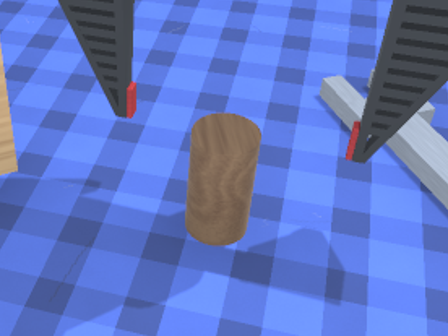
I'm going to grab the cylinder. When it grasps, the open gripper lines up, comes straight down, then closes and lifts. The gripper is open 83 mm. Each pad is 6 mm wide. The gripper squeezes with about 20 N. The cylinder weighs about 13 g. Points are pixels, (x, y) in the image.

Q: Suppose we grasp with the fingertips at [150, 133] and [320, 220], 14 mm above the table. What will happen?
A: A finger catches its edge, and pushes it aside.
